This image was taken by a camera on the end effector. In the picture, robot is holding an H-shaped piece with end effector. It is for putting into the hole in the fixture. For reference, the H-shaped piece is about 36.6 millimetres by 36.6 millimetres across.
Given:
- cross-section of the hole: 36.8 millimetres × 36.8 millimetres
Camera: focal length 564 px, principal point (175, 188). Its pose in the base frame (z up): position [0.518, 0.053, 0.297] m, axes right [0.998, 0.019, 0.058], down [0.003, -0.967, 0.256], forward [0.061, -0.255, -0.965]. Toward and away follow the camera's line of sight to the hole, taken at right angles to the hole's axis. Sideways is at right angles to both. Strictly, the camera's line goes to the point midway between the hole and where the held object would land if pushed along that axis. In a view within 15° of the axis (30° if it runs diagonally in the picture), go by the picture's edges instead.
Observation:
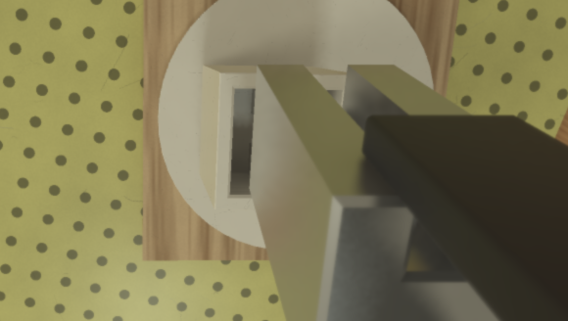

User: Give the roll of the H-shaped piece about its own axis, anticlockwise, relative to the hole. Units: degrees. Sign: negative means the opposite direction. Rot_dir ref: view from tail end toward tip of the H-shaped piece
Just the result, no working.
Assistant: 1
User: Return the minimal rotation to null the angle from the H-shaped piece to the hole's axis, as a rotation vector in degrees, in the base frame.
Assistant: [-10, 3, 0]
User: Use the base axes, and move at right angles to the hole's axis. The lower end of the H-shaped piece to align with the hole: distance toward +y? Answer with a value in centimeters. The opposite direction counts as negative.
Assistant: -1.03
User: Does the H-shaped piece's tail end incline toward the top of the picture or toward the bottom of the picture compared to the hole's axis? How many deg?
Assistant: Down, 10°
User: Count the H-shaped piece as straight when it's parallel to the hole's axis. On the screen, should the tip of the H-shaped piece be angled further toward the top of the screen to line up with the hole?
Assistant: No
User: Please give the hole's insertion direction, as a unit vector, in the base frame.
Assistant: [0.00, 0.00, -1.00]
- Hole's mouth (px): (285, 143)
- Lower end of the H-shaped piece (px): (317, 128)
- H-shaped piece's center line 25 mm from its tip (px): (340, 161)
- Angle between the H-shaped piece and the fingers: 0°
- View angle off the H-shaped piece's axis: 23°
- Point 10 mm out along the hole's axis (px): (293, 149)
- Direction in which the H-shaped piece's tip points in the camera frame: [0.00, -0.42, 0.91]
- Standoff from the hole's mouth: 3.20 cm
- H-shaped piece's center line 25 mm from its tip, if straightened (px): (348, 144)
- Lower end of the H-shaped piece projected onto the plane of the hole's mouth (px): (288, 113)
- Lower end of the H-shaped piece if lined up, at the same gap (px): (313, 163)
